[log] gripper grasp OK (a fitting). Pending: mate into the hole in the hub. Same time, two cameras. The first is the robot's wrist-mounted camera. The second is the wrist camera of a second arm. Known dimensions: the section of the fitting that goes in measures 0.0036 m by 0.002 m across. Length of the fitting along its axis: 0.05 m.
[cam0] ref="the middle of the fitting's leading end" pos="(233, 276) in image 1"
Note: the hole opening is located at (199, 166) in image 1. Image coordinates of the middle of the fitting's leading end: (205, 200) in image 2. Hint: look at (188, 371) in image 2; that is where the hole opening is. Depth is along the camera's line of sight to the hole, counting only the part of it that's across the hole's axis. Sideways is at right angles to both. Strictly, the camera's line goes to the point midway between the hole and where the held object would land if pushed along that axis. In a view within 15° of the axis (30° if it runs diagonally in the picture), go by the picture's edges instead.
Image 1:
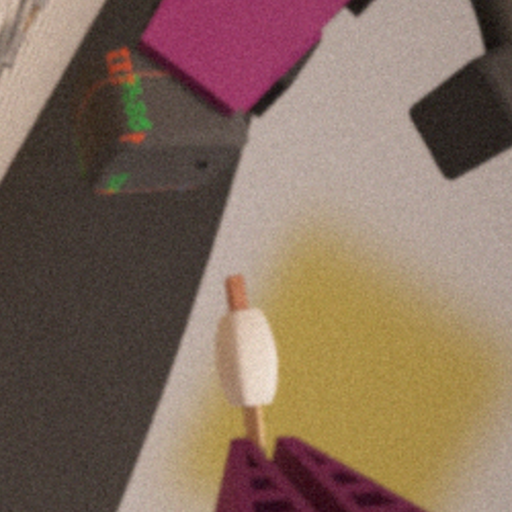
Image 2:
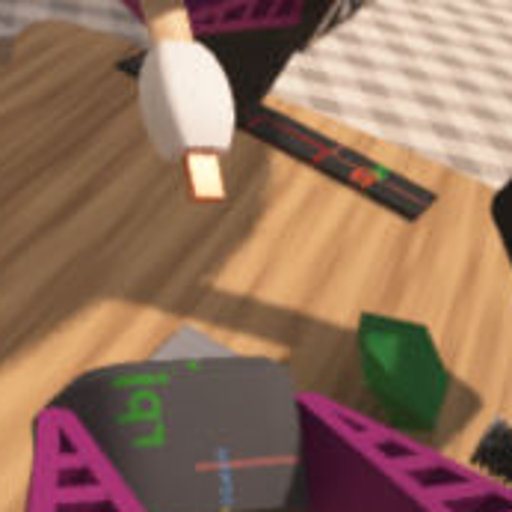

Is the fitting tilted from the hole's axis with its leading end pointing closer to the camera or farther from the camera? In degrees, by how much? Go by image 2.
0°
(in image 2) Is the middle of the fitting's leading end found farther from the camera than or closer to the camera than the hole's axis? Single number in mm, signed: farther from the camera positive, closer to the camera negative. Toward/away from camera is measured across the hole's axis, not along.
2.7
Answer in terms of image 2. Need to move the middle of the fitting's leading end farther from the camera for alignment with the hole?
no
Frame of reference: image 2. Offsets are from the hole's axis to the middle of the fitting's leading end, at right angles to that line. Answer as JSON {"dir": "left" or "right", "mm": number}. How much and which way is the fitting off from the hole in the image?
{"dir": "right", "mm": 5.1}
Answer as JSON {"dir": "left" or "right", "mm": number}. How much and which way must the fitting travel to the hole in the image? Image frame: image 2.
{"dir": "left", "mm": 5.1}
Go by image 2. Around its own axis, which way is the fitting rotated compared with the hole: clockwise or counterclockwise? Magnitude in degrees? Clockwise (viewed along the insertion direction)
Can't tell exactly from this view: somewhere between 18° clockwise and 14° counterclockwise. A closer look or another angle would help.
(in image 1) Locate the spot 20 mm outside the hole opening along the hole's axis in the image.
(221, 285)
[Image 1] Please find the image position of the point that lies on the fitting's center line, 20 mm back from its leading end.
(251, 409)
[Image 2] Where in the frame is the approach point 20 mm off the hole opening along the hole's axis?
(160, 197)
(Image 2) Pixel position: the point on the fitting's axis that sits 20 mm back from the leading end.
(173, 48)
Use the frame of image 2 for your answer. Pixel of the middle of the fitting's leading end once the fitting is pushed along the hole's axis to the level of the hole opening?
(235, 369)
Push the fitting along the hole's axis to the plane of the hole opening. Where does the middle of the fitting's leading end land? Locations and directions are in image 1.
(210, 153)
